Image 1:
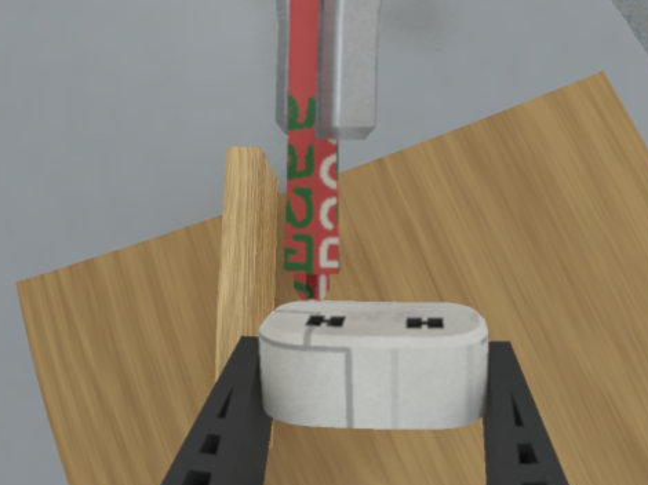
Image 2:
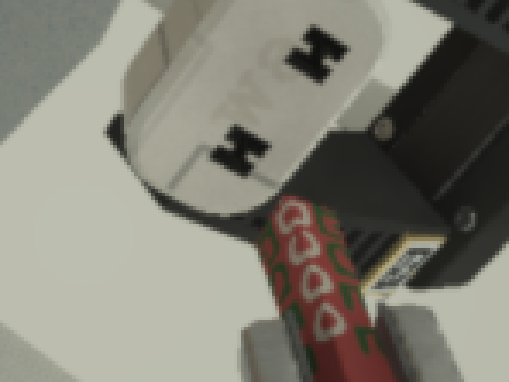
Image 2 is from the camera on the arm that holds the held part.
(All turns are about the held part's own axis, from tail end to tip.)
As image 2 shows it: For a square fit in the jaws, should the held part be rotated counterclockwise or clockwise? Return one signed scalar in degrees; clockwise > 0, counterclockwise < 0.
-28.5

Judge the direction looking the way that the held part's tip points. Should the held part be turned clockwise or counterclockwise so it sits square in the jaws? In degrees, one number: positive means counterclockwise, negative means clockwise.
28.5

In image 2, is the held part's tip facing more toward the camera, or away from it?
Away

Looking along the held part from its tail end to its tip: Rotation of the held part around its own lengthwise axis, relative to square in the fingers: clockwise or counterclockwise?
Clockwise

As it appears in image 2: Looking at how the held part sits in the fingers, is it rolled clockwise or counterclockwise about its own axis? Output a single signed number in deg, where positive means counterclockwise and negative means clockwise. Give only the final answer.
-28.5
